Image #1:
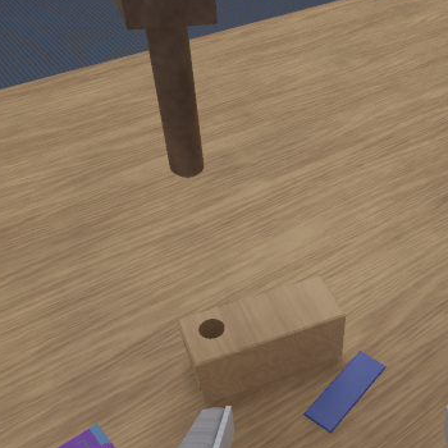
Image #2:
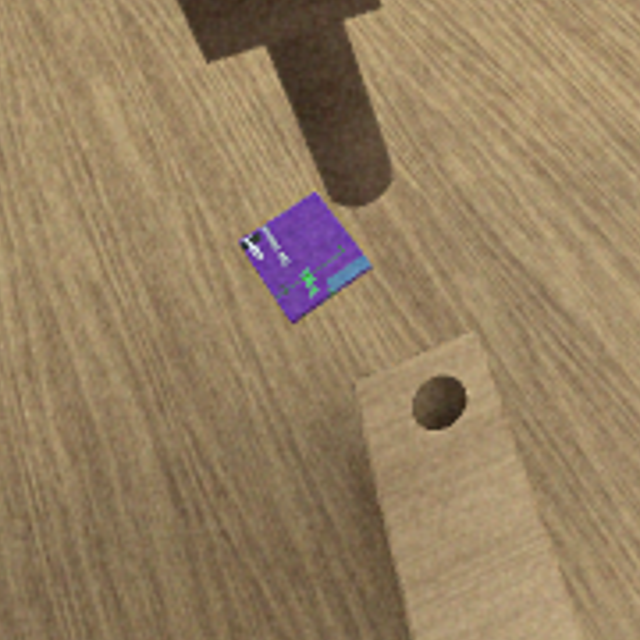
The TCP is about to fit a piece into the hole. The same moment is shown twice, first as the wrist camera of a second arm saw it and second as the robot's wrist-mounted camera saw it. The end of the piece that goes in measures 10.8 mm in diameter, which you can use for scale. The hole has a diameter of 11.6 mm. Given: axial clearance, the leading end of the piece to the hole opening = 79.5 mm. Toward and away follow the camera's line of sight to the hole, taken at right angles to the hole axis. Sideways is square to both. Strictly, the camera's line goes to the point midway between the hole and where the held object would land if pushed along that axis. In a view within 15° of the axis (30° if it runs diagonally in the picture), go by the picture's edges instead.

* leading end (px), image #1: [187, 170]
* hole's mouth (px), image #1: [211, 328]
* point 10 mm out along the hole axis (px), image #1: [208, 314]
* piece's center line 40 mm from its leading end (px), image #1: [167, 36]
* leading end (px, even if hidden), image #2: [361, 183]
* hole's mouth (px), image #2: [439, 402]
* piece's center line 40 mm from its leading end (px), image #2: [297, 12]
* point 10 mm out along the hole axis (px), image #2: [431, 378]
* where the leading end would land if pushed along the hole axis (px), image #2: [444, 419]
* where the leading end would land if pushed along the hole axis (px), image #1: [220, 325]
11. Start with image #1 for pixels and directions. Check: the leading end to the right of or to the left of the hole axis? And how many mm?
right, 4.0 mm
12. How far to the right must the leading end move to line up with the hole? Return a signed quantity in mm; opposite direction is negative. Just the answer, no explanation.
-4.0
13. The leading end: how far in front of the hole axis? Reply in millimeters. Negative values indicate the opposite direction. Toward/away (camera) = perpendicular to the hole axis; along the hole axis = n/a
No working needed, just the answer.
-0.6
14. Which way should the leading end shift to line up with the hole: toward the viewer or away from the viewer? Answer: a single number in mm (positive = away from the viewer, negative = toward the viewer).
-0.6
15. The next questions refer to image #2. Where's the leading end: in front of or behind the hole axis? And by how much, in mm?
in front, 4.0 mm
